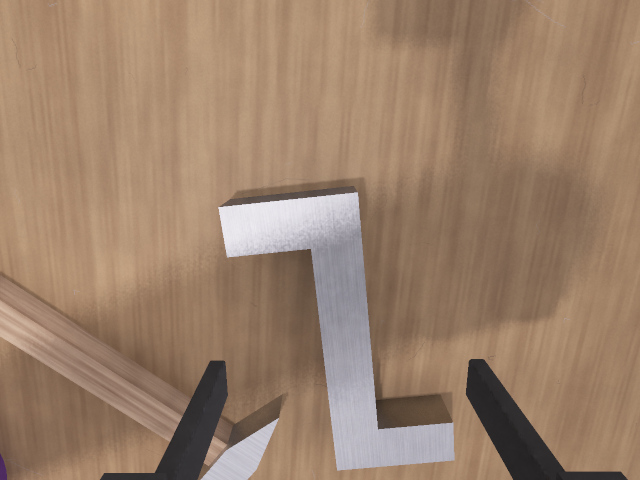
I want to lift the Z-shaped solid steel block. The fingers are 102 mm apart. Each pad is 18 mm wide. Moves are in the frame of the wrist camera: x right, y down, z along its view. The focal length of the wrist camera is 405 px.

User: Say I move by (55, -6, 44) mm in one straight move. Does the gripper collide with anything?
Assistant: Yes
